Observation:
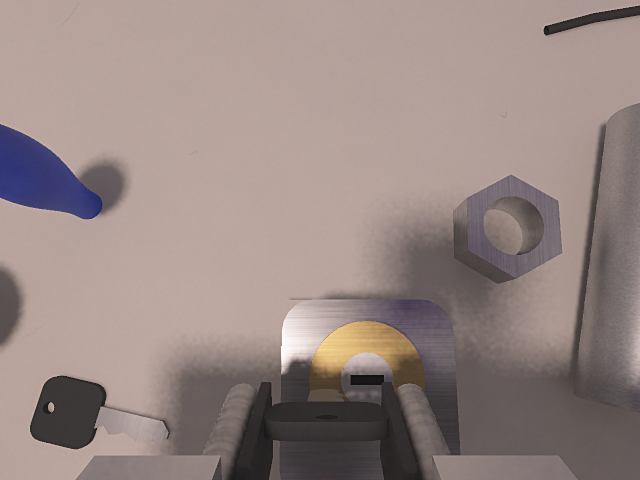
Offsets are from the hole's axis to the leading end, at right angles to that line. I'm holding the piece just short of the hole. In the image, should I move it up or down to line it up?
up
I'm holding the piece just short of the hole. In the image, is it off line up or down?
down
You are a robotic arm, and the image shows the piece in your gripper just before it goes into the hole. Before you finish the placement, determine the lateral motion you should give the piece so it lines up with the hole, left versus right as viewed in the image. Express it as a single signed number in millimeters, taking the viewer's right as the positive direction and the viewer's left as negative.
+11 mm
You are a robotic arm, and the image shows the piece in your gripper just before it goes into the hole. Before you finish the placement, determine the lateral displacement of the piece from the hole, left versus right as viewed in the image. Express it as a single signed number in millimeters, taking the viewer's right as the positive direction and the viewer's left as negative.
-11 mm
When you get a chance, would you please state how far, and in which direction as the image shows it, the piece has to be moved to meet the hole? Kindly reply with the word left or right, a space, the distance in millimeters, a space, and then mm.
right 11 mm
